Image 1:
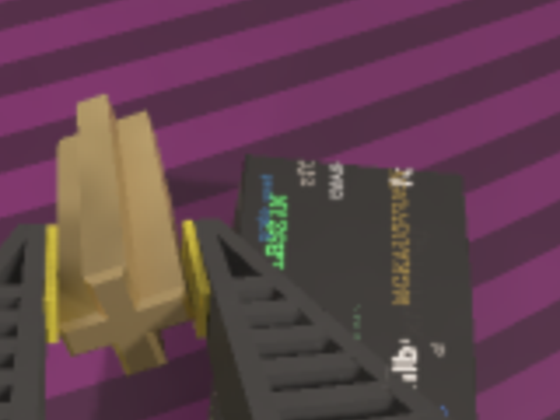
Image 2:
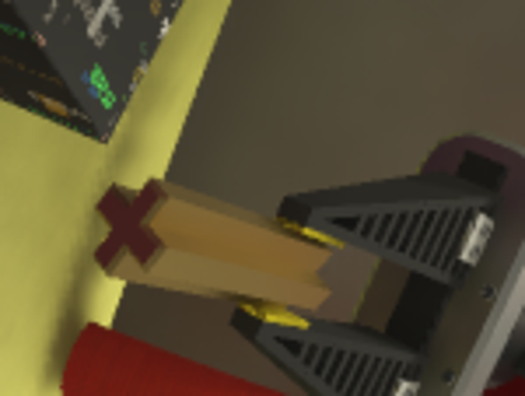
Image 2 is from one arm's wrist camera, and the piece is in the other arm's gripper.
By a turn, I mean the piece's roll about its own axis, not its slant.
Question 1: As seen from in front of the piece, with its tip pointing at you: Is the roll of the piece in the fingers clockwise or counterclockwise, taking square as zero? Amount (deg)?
clockwise, 19°
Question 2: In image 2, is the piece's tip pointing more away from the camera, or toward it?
toward
